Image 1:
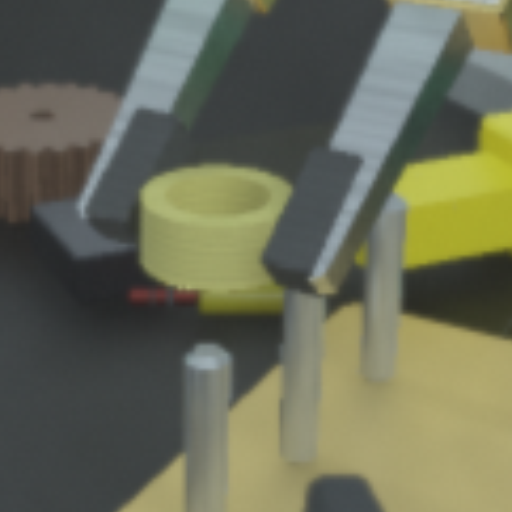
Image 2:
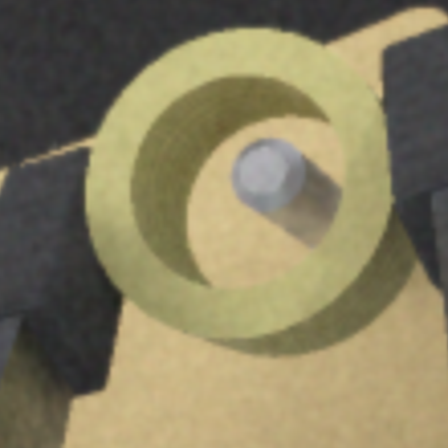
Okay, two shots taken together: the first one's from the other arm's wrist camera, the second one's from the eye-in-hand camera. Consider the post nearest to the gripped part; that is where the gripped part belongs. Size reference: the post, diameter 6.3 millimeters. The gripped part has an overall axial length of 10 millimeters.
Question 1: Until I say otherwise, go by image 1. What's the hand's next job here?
Shift the gripped part 8.0 mm to the near side. Then push it straight on.
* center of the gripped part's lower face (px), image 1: (216, 259)
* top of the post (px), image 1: (207, 350)
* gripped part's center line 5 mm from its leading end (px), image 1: (216, 227)
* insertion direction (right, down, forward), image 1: [0.05, 0.89, 0.44]
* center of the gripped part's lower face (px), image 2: (282, 213)
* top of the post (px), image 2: (262, 170)
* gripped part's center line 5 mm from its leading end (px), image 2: (259, 197)
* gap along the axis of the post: 10.4 mm
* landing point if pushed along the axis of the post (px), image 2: (324, 241)
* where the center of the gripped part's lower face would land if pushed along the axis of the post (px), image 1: (215, 324)

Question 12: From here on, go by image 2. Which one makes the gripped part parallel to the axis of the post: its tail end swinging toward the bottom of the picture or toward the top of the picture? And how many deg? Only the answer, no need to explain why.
0°
